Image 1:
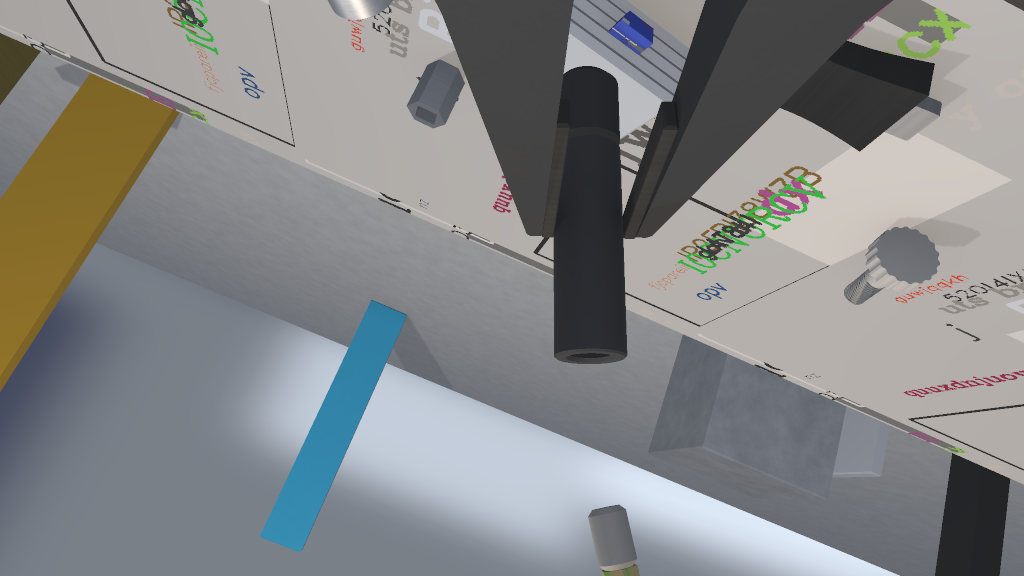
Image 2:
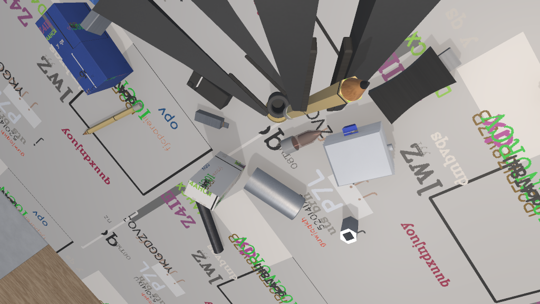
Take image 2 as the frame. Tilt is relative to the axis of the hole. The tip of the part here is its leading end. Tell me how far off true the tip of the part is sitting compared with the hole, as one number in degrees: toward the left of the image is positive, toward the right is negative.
8°

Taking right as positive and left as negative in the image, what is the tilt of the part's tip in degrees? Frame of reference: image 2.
-8°

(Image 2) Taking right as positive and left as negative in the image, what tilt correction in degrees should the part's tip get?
8°

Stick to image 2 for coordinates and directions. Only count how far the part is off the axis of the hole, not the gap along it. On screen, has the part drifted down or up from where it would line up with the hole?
Down

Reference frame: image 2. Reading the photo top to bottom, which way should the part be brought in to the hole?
Toward the top

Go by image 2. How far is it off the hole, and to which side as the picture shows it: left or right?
5.6 mm to the right

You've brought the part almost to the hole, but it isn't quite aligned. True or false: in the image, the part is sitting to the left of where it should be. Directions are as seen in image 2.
False

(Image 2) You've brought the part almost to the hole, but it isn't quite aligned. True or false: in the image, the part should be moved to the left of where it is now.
True

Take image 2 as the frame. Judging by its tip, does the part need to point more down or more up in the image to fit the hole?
up
